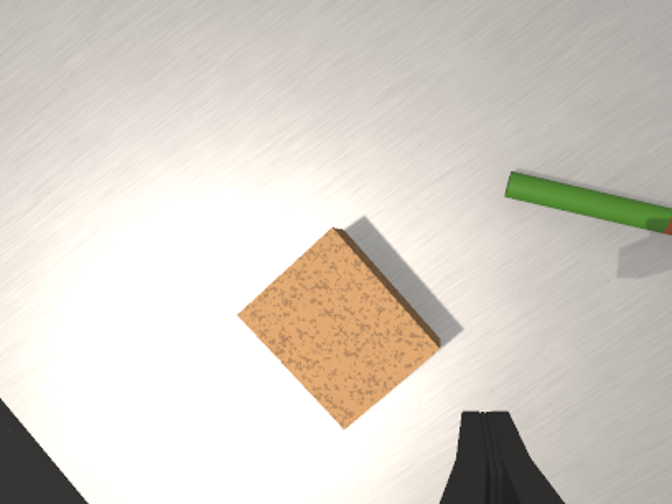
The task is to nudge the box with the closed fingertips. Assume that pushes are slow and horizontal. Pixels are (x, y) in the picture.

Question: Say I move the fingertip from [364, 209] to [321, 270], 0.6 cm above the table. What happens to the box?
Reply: It slides, and turns counterclockwise by about 25° (seen from above).
